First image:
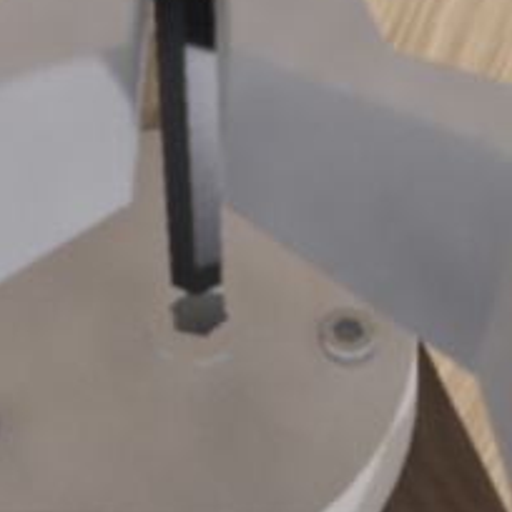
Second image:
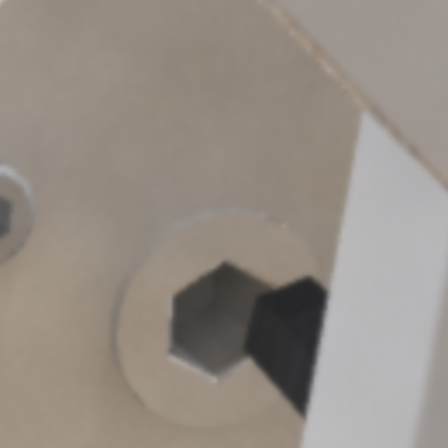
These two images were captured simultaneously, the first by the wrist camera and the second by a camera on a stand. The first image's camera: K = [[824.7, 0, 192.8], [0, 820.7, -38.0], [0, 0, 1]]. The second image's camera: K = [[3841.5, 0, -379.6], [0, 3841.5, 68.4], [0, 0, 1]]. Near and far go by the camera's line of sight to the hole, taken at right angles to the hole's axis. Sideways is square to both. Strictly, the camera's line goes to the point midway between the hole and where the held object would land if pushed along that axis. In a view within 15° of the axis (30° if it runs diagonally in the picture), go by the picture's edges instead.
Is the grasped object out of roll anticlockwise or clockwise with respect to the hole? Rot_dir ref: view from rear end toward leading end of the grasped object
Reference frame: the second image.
clockwise
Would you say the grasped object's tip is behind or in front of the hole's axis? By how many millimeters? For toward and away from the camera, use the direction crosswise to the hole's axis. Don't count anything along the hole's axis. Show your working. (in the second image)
The second image: leading end at (293, 325), hole at (222, 321)
The first image: leading end at (196, 275), hole at (199, 310)
Let g be the gap along the axis, d the offset away from the second image's camera, and s the offset downward in the second image
s ≈ -2.5 mm
In the second image it looks 3.3 mm out along the axis: 0.55 g + 0.84 d + 0.01 s = 3.3
In the first image it looks 0.4 mm across the axis (right is positive): -0.79 d + 0.62 s = 0.4
Solving: g = 9.8 mm, d = -2.5 mm
=> in front, 2.5 mm
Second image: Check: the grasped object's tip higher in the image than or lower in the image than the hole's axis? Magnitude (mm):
higher, 2.5 mm
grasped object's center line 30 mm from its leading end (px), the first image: (186, 55)
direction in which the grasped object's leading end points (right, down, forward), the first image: [0.04, 0.90, 0.43]
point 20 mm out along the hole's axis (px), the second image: (374, 444)
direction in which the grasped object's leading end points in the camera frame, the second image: [-0.19, -0.32, 0.93]
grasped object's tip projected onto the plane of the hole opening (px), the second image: (220, 268)
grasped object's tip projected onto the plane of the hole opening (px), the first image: (207, 332)
